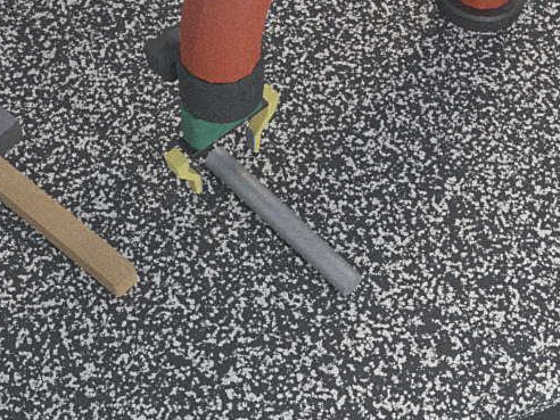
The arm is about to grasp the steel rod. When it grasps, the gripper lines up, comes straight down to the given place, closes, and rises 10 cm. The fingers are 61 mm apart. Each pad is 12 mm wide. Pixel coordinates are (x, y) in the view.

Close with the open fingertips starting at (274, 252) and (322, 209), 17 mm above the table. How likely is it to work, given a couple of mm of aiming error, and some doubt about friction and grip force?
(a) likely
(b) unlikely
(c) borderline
b
